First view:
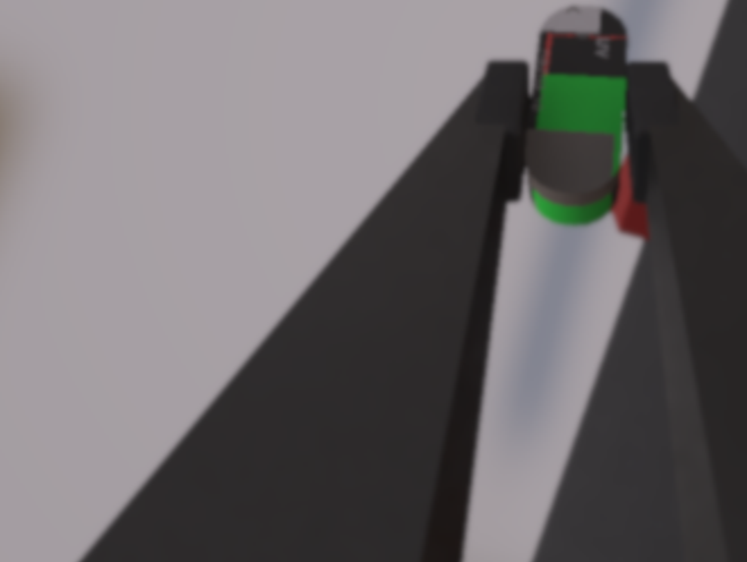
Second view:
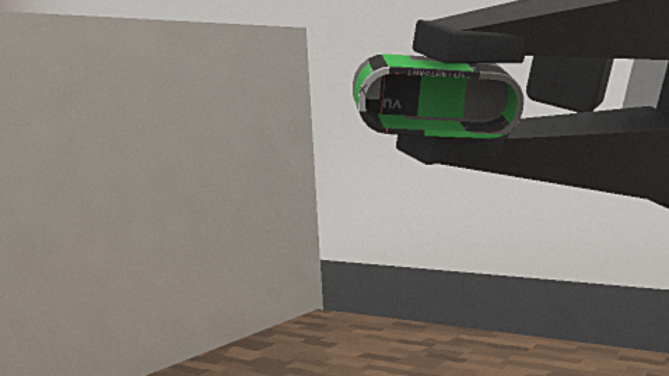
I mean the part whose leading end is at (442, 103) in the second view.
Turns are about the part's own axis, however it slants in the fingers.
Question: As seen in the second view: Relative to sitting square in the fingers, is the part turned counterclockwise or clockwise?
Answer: counterclockwise
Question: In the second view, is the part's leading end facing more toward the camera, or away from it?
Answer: toward
